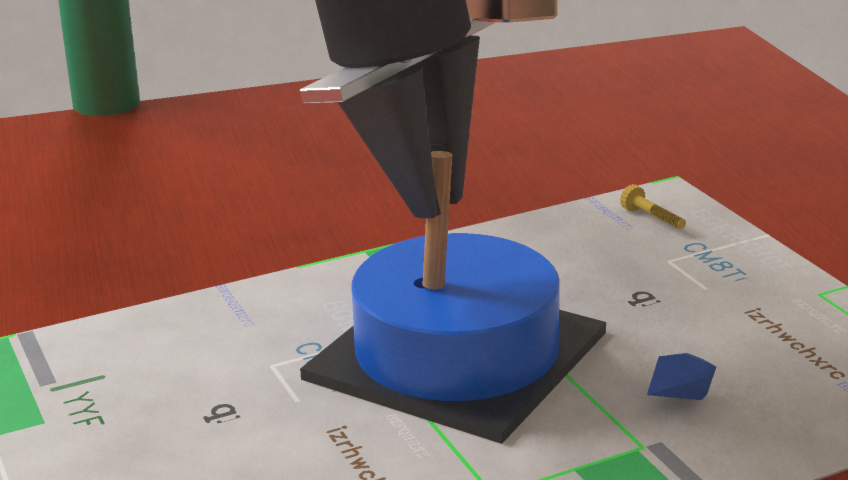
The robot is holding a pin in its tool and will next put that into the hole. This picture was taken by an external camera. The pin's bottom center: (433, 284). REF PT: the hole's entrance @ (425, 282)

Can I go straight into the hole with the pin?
No. Tilt the pin's upper end 4 degrees left and 6 degrees to the near side, pivoting on its bottom. Shift the pin 3.7 mm left and 3.4 mm to the far side. Then push it straight in.
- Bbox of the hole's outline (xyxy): [413, 277, 436, 288]
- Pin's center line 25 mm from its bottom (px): (436, 232)
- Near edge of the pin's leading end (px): (433, 289)
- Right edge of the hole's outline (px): (436, 282)
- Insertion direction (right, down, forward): [0.03, 0.89, 0.46]
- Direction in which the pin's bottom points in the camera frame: [-0.05, 0.93, 0.37]
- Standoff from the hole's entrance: 0.8 mm
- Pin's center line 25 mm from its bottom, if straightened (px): (432, 234)
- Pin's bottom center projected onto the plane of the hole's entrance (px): (433, 286)
